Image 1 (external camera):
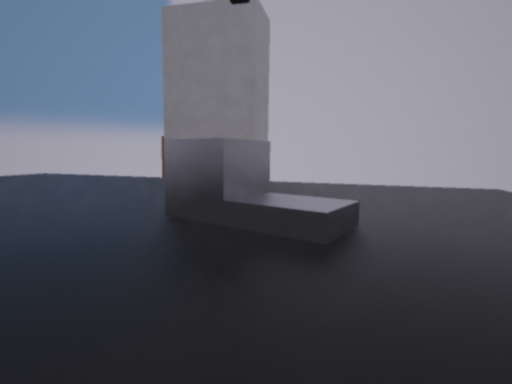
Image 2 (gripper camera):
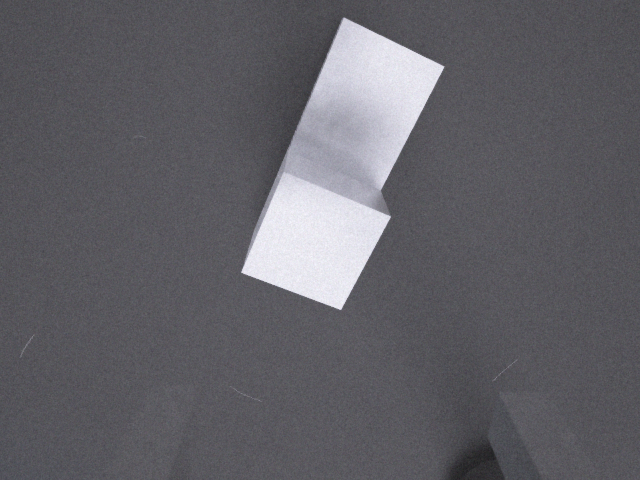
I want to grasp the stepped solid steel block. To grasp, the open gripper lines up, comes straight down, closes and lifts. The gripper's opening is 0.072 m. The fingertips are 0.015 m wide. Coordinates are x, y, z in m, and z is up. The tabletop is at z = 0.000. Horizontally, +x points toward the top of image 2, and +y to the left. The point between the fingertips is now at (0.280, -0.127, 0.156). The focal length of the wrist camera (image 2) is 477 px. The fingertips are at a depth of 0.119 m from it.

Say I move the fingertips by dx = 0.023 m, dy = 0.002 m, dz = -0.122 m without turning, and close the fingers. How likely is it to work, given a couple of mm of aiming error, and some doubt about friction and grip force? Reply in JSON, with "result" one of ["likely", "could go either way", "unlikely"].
{"result": "unlikely"}

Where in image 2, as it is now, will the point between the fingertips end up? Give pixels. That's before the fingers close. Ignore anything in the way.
(328, 177)

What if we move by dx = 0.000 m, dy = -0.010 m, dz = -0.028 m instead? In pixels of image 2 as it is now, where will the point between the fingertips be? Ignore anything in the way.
(374, 340)

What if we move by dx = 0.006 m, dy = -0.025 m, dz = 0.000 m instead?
(451, 389)

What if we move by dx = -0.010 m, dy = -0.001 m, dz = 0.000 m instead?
(348, 436)

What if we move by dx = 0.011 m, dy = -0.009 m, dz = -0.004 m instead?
(383, 363)

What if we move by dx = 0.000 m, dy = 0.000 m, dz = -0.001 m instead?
(347, 405)

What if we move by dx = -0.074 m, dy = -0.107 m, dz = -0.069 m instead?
(575, 420)

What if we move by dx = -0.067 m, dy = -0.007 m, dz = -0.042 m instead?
(355, 460)

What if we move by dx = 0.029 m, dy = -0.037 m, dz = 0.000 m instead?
(516, 308)
